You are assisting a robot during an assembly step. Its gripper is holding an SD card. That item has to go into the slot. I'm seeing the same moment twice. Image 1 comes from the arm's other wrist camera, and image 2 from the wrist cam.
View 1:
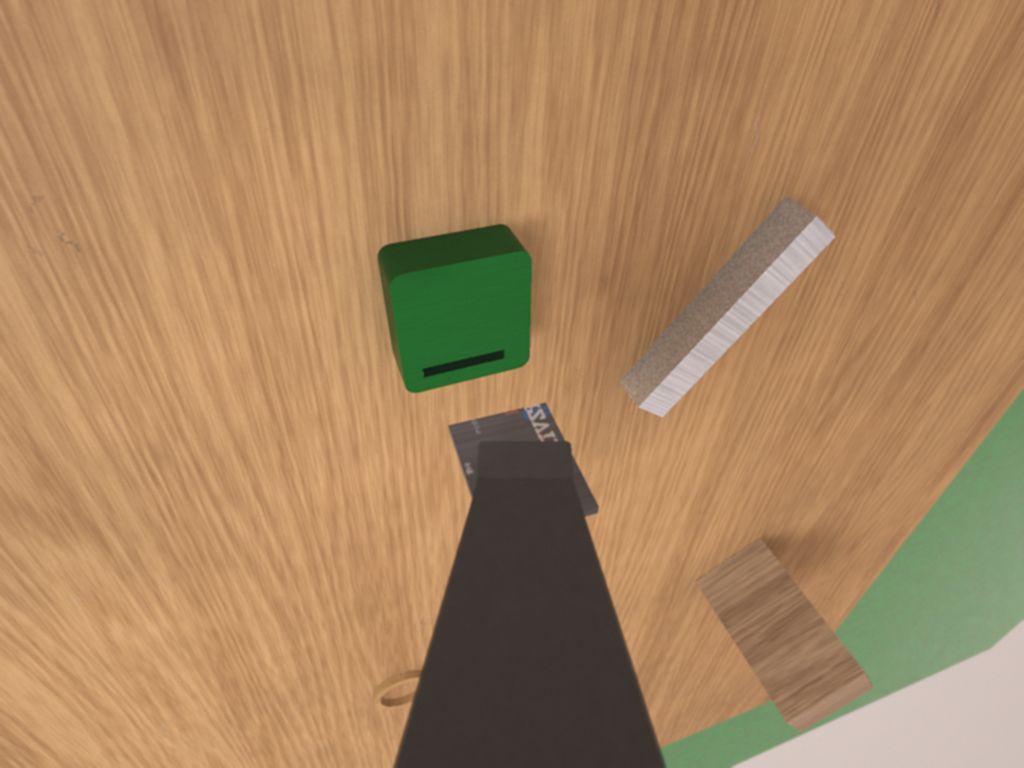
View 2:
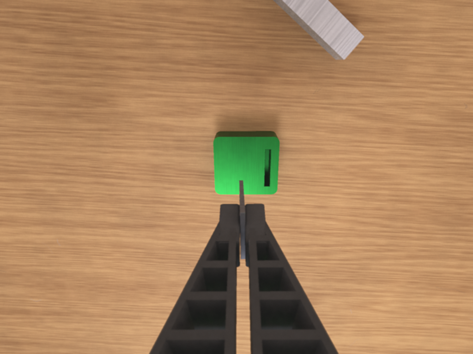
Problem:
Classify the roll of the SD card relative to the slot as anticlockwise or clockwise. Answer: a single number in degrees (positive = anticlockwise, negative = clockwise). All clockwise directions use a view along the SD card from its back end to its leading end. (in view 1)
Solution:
+0.4

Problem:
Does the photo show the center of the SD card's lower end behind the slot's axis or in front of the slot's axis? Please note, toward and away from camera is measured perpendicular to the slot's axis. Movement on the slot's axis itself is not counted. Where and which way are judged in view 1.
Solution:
In front

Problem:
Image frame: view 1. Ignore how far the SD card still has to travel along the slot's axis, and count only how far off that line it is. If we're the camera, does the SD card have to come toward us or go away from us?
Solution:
away from us

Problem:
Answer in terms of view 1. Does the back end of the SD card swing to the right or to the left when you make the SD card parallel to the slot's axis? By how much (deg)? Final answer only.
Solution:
Right, 2.6°

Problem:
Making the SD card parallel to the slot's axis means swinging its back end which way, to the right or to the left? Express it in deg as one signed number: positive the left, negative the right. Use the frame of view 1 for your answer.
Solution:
-2.6
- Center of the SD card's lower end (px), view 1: (497, 416)
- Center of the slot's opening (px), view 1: (464, 363)
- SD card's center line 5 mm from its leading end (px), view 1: (503, 431)
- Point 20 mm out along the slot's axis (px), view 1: (486, 407)
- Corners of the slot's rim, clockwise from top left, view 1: (422, 368), (504, 349), (504, 358), (424, 378)
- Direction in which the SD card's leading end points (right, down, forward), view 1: [-0.31, -0.64, 0.70]
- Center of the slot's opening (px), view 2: (267, 168)
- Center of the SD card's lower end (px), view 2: (241, 200)
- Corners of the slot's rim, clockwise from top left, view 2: (265, 149), (271, 149), (269, 186), (264, 186)
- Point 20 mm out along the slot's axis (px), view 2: (270, 180)
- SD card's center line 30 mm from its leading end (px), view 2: (242, 234)
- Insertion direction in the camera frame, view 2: [0.01, -0.36, 0.93]
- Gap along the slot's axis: 40.4 mm
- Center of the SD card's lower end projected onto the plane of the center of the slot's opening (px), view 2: (241, 173)
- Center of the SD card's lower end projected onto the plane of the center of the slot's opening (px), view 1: (450, 320)

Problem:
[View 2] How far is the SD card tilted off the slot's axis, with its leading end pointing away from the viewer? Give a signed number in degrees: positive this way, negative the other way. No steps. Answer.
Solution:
-2.5
